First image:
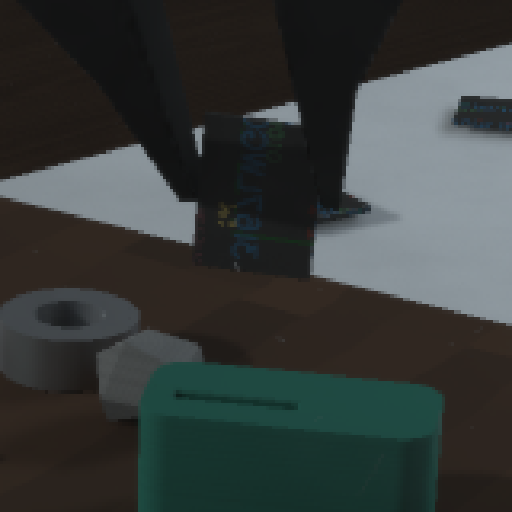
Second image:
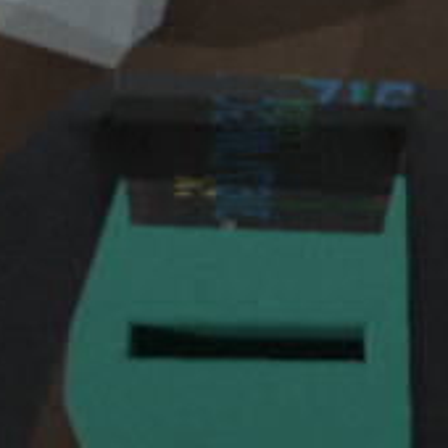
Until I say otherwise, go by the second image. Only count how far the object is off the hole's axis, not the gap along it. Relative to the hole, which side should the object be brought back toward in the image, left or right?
Left
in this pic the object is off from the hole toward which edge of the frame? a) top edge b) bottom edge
a
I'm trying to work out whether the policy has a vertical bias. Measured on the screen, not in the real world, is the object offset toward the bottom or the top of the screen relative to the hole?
Top
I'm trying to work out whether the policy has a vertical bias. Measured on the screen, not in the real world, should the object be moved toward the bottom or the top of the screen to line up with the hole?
Bottom
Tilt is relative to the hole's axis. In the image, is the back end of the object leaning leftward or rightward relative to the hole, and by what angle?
Rightward, 3°
